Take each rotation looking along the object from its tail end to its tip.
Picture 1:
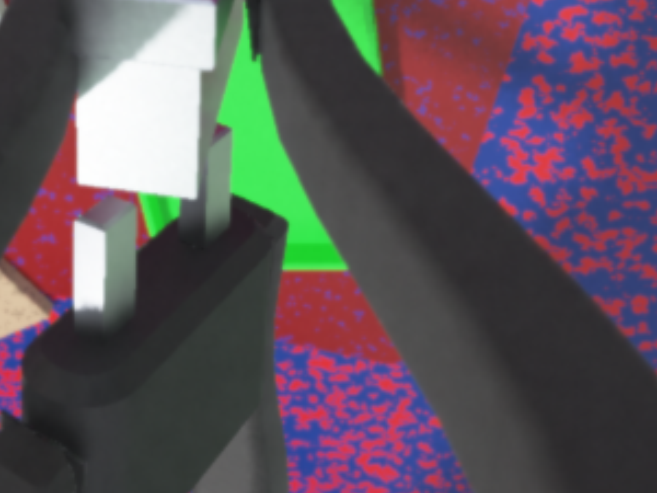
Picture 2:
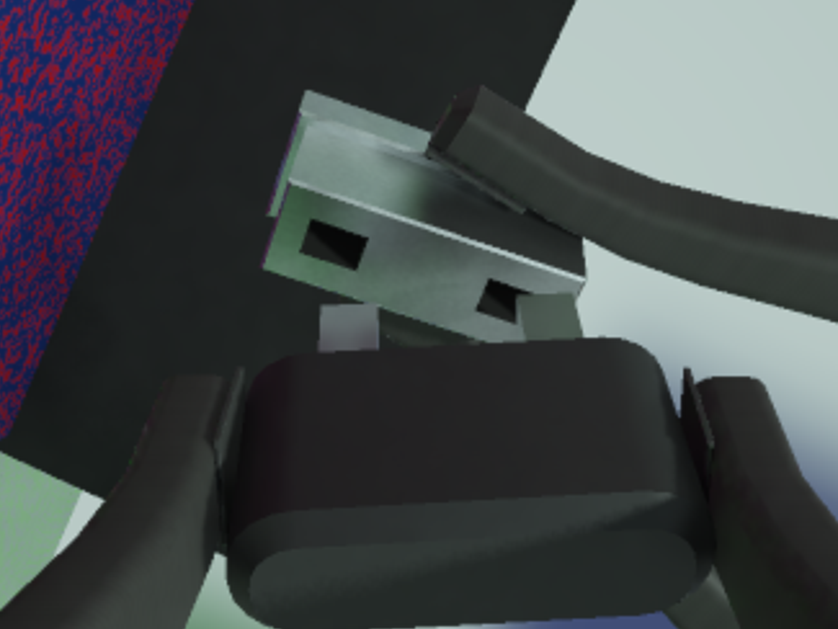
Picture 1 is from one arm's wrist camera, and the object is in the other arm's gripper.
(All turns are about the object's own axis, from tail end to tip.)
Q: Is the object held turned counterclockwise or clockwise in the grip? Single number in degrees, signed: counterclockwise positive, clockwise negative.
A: +1
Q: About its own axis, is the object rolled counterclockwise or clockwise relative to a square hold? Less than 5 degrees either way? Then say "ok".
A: ok
